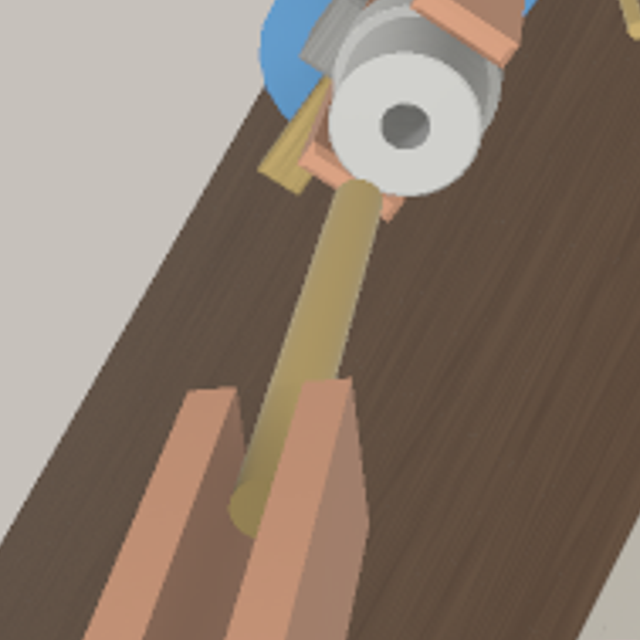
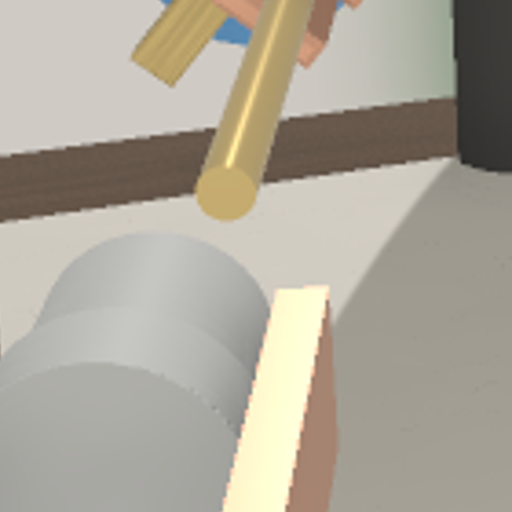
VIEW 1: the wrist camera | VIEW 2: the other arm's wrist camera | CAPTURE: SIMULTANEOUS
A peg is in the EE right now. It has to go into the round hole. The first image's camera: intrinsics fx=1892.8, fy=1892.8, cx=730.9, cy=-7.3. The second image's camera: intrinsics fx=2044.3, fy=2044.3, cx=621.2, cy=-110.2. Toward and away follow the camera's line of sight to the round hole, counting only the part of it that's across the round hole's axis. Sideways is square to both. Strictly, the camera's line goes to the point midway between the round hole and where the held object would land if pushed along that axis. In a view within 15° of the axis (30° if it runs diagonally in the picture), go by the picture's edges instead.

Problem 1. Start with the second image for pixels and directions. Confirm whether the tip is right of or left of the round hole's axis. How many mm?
1.5 mm right
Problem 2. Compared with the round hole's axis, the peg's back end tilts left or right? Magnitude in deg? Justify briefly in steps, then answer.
Tip at (225, 193)
50 mm back along its center line: (286, 10)
If it were straight, that would be at (286, 10)
The difference has a component of 0.0 px left
At about 8.73 px/mm, that's 0.0 / 8.73 = 0.0 mm
Its back end leans asin(0.0 / 50) = 0° that way
Final answer: 0°
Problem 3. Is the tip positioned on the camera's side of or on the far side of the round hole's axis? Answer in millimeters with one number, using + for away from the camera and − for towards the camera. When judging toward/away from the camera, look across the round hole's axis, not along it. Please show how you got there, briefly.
The second image: tip at (225, 193), round hole at (159, 335)
The first image: tip at (358, 201), round hole at (405, 126)
Let g be the gap along the axis, d the offset away from the second image's camera, and s the offset to the right in the second image
s ≈ 1.5 mm
In the second image it looks 13.8 mm out along the axis: 0.5 g - 0.87 d + 0.01 s = 13.8
In the first image it looks -2.9 mm across the axis (right is positive): 1.0 d + 0.02 s = -2.9
Solving: g = 22.5 mm, d = -2.9 mm
Final answer: -2.9
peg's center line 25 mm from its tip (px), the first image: (328, 298)
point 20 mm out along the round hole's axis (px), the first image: (389, 187)
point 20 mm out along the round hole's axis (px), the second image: (196, 227)
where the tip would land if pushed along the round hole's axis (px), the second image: (187, 310)
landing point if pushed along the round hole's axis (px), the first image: (379, 132)
